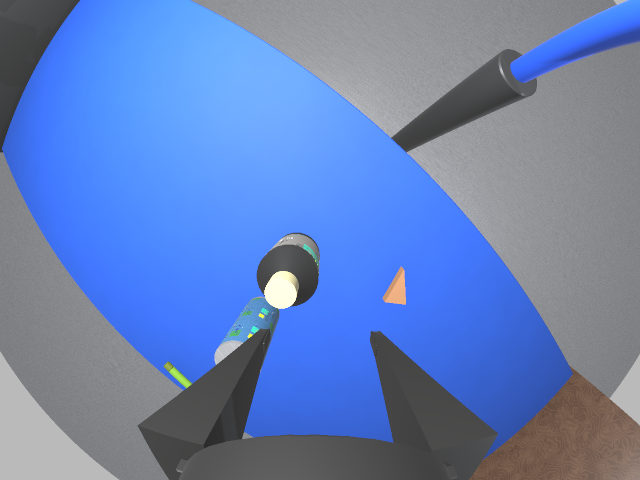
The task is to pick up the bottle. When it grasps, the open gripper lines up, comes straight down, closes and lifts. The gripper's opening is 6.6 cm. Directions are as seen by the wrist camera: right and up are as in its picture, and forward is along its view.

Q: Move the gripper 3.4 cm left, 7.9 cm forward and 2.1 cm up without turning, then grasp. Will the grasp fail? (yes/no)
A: no
